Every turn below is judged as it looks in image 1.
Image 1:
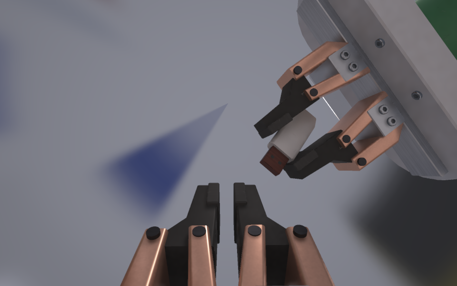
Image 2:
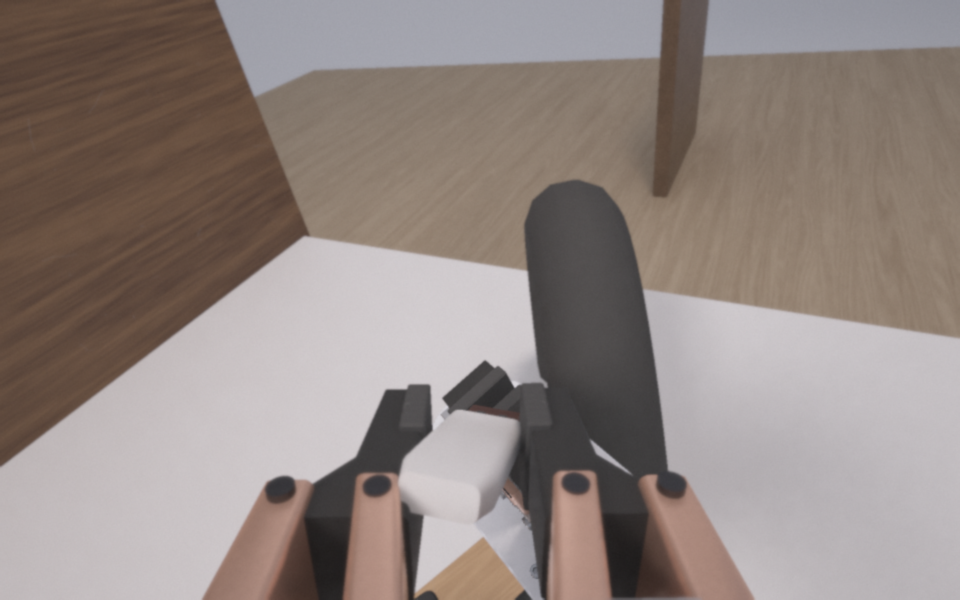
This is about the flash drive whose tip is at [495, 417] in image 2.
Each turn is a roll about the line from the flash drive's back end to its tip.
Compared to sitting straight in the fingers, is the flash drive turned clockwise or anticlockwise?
Anticlockwise
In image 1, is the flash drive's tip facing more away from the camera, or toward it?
Toward
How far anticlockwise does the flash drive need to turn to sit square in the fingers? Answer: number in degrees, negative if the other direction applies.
-7.4
